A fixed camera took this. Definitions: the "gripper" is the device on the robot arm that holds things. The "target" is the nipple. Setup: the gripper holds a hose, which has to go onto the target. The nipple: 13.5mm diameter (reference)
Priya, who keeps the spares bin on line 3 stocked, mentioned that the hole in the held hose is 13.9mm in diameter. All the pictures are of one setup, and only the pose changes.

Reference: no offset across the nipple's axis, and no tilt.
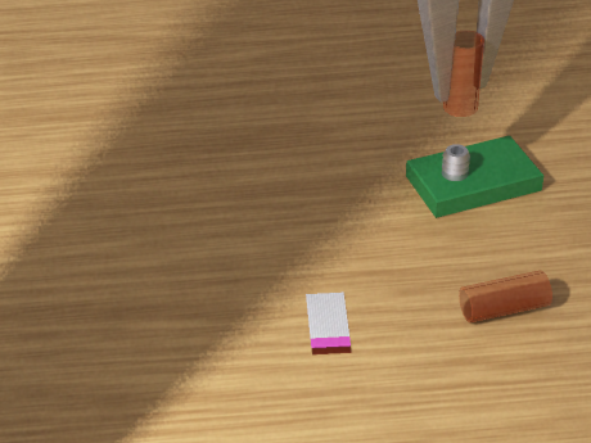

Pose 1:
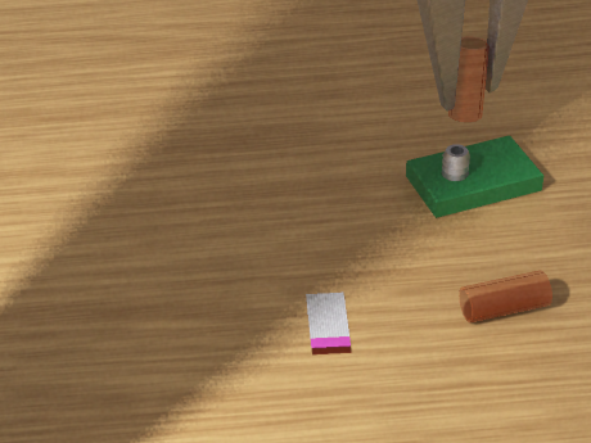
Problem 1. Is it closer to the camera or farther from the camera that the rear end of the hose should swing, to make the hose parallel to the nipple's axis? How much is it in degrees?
closer, 10.4 degrees
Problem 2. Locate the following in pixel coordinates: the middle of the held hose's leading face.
(465, 115)
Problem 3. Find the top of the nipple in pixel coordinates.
(456, 150)

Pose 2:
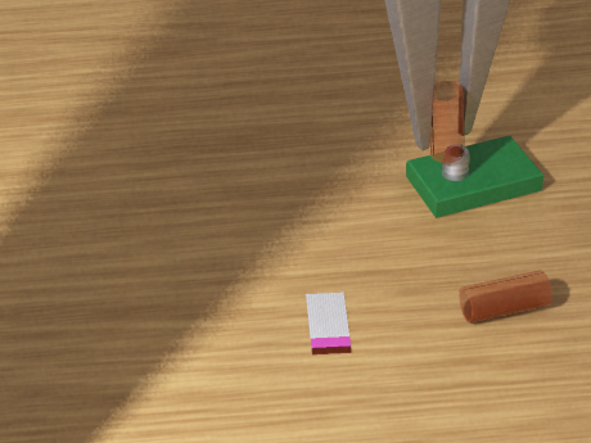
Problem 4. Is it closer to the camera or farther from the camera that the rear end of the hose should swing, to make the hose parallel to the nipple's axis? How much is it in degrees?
farther, 3.8 degrees
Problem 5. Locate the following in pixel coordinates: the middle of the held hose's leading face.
(447, 152)
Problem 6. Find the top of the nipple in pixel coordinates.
(456, 150)

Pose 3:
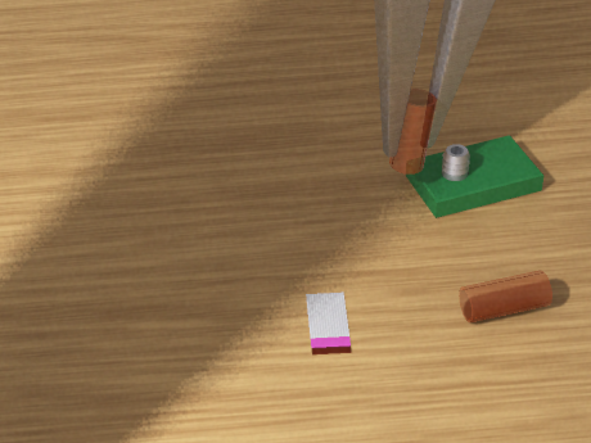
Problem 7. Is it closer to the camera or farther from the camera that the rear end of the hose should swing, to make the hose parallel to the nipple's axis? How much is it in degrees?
closer, 4.8 degrees
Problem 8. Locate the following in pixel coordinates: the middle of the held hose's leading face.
(406, 164)
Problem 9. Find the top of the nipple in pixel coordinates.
(456, 150)
